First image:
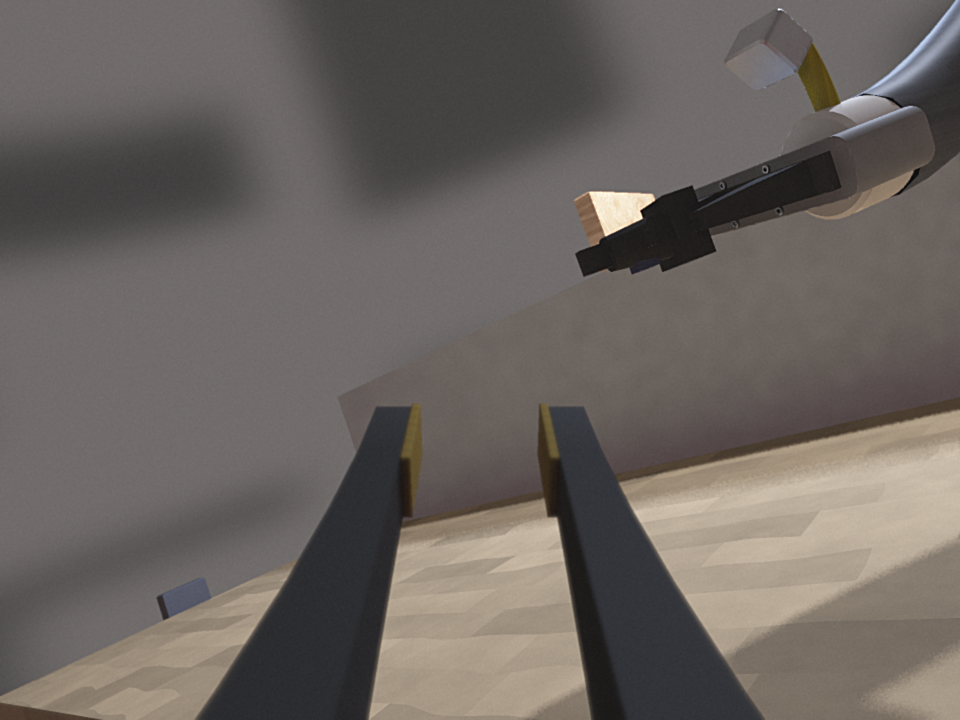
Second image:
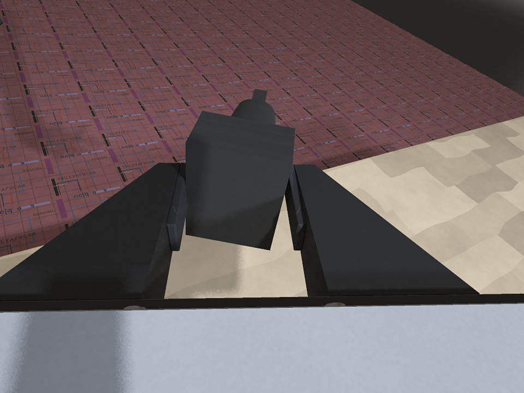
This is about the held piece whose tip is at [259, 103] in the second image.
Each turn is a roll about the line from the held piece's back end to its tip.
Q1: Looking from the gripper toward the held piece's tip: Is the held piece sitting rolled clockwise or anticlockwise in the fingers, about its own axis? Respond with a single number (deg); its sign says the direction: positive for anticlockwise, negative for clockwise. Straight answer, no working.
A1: -6
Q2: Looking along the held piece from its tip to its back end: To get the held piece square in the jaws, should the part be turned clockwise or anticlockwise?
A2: Clockwise
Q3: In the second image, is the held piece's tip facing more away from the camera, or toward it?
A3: Away
